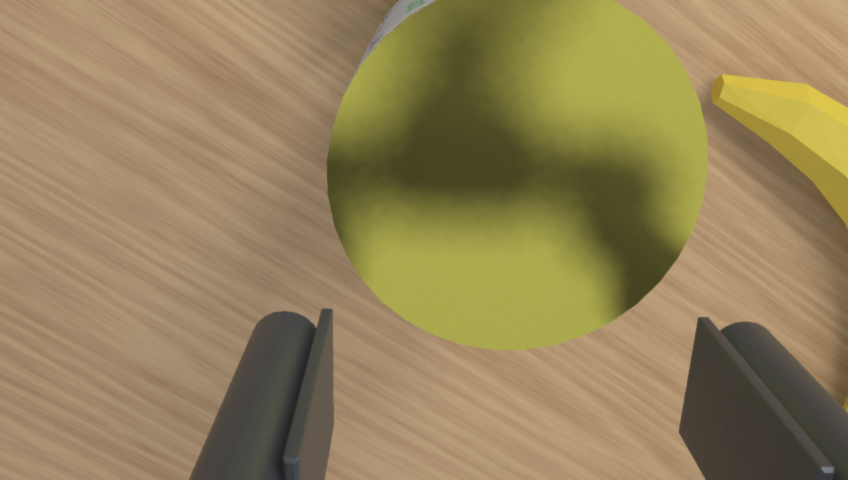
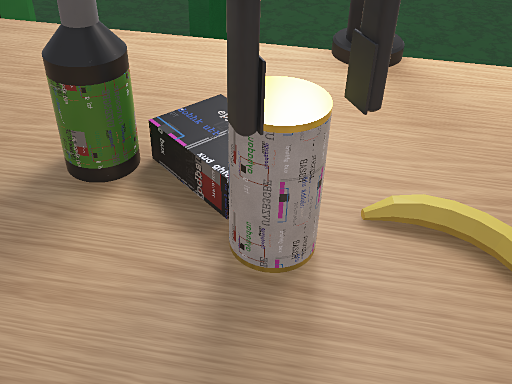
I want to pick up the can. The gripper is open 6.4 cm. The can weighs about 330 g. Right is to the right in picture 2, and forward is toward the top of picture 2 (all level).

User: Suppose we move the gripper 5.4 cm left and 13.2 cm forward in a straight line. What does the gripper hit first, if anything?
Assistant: Nothing
